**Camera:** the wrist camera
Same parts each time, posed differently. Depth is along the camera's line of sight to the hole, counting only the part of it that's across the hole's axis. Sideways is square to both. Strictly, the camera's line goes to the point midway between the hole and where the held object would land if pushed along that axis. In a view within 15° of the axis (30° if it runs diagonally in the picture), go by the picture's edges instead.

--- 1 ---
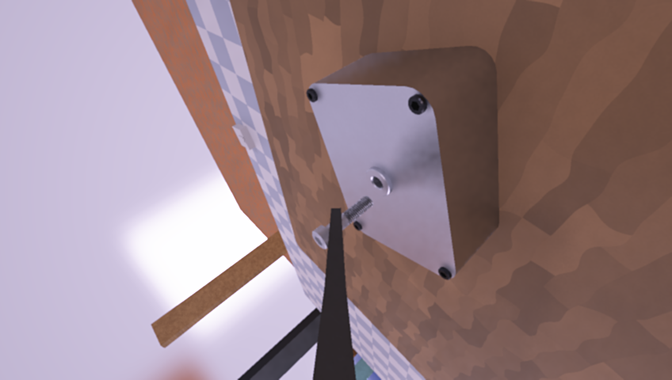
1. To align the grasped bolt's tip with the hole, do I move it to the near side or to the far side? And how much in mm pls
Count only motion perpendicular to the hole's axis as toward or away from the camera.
4.0 mm to the near side

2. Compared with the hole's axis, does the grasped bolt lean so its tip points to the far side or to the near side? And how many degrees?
0°

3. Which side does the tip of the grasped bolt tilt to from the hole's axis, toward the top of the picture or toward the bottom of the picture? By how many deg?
0°

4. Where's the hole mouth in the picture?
(376, 183)

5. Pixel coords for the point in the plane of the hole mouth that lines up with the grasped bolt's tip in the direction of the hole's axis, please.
(378, 192)

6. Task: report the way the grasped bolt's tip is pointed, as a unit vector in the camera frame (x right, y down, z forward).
[0.74, -0.54, 0.40]

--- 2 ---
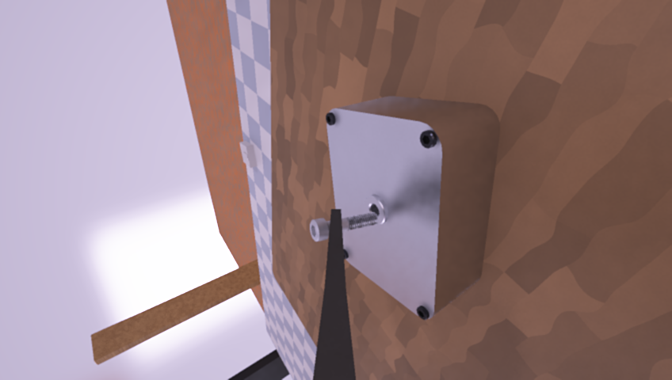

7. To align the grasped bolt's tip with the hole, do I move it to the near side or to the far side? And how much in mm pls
3.2 mm to the far side

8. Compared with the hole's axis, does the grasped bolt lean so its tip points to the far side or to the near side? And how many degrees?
2° to the near side

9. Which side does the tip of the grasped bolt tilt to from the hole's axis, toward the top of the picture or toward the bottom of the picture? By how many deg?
12° down

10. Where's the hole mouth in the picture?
(374, 210)

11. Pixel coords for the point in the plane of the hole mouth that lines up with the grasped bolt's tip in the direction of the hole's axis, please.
(380, 215)

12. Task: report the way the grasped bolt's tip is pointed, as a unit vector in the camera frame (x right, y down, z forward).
[0.89, -0.13, 0.43]

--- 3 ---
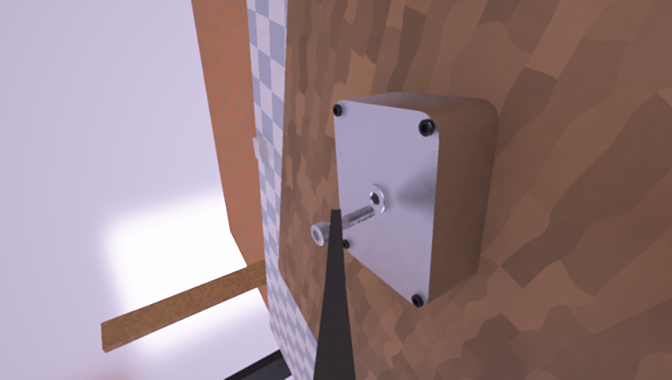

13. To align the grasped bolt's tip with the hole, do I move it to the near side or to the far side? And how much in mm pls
5.6 mm to the far side

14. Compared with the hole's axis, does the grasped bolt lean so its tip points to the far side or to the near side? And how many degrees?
1° to the far side

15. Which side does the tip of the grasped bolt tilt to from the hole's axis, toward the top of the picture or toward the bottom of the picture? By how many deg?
3° up

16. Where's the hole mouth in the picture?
(374, 199)

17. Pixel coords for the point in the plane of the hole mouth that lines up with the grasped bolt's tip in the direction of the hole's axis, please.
(384, 205)

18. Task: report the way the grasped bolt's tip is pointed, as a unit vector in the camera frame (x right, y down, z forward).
[0.81, -0.31, 0.50]
